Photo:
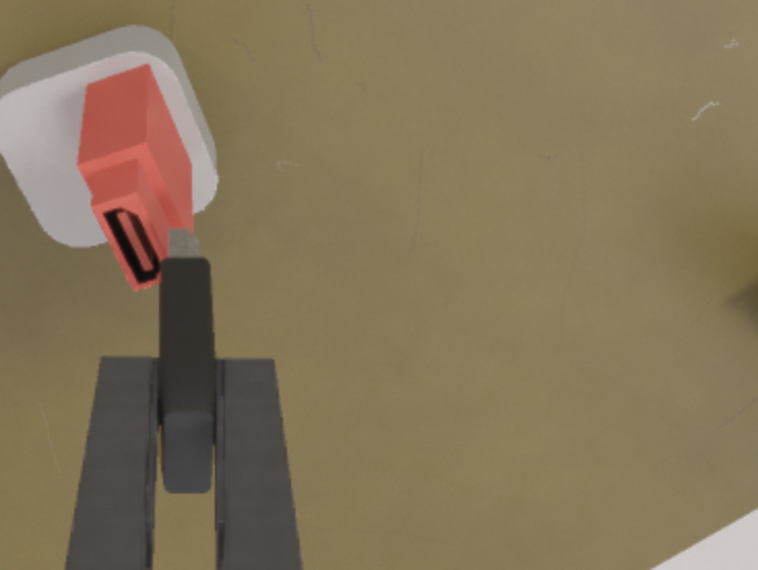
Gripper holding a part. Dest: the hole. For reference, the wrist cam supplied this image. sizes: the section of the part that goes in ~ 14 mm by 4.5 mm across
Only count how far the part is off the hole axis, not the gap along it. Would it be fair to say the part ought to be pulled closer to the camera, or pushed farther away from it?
pulled

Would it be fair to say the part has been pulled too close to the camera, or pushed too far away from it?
pushed

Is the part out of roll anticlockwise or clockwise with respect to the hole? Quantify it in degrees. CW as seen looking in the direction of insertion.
21 deg clockwise

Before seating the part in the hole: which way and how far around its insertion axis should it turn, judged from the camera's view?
counterclockwise 21°

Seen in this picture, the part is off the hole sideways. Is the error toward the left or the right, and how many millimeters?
Toward the right, 7.3 mm

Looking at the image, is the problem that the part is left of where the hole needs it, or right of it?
It's right of it.

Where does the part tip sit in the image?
(183, 265)

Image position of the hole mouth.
(135, 245)

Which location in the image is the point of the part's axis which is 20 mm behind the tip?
(185, 352)

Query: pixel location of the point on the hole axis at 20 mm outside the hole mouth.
(131, 330)

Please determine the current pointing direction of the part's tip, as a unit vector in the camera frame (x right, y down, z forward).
[-0.03, -0.65, 0.76]

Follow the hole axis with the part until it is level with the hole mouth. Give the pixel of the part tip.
(183, 258)
